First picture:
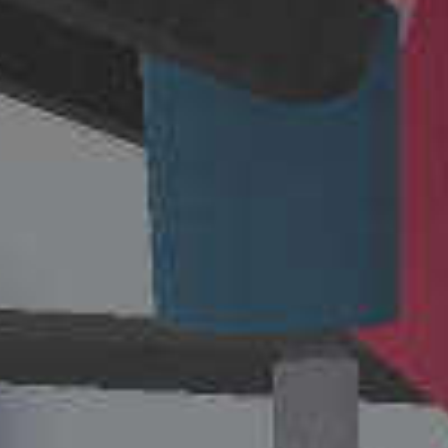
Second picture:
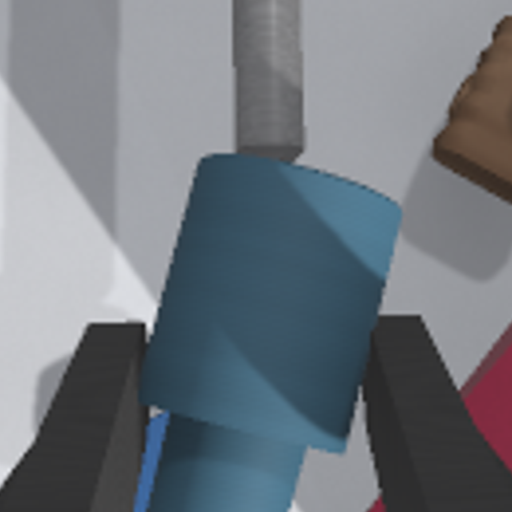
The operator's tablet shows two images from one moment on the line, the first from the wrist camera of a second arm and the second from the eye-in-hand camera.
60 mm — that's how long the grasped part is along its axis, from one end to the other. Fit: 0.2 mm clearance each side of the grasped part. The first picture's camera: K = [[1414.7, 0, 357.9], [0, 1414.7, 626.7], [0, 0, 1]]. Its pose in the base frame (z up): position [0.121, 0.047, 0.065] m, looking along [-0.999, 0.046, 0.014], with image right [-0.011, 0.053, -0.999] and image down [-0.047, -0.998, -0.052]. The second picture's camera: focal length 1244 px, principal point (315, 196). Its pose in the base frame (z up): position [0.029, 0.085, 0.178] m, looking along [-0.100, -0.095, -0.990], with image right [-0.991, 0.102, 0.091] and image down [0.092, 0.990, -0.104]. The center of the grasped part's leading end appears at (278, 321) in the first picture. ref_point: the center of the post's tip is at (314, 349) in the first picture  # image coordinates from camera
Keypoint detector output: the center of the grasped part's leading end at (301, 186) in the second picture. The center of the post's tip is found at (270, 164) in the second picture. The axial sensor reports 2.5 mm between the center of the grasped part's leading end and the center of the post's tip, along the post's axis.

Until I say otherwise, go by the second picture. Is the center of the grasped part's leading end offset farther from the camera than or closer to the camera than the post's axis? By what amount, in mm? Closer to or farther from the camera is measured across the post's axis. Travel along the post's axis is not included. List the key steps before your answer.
The second picture: leading end at (301, 186), post at (270, 164)
The first picture: leading end at (278, 321), post at (314, 349)
Let g be the gap along the axis, d the offset away from the second picture's camera, and s the offset to the right in the second picture
s ≈ 2.6 mm
In the second picture it looks 1.9 mm out along the axis: 0.98 g + 0.2 d = 1.9
In the first picture it looks -2.6 mm across the axis (right is positive): 1.0 d - 0.03 s = -2.6
Solving: g = 2.5 mm, d = -2.5 mm
Final answer: 2.5 mm closer
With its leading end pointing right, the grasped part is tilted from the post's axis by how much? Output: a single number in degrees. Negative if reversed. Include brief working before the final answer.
Leading end at (301, 186)
20 mm back along its center line: (241, 418)
If it were straight, that would be at (307, 426)
The difference has a component of 65.8 px left
At about 12.22 px/mm, that's 65.8 / 12.22 = 5.4 mm
Its rear end leans asin(5.4 / 20) = 16° that way, so its leading end points right
Final answer: +16
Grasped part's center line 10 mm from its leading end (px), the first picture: (274, 177)
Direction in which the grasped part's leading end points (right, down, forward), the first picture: [0.01, 0.95, 0.30]
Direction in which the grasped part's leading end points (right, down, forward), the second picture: [0.24, -0.95, 0.18]
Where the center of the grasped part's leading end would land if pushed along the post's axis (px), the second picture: (300, 157)
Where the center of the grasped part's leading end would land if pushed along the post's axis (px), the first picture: (278, 355)
